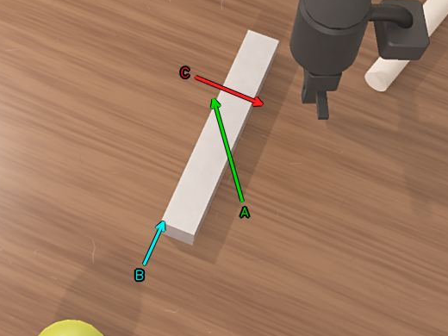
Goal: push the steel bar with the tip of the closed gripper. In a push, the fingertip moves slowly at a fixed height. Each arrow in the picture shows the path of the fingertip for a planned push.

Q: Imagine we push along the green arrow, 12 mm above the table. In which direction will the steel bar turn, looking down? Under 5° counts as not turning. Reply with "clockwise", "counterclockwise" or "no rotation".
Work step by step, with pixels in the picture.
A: The push goes from (242, 200) to (213, 99).
In the picture, it goes mostly up.
The center of mass is at (221, 133).
The push's line passes through the center of mass.
Pushing up, through the center of mass, slides it with almost no turn.
Answer: no rotation
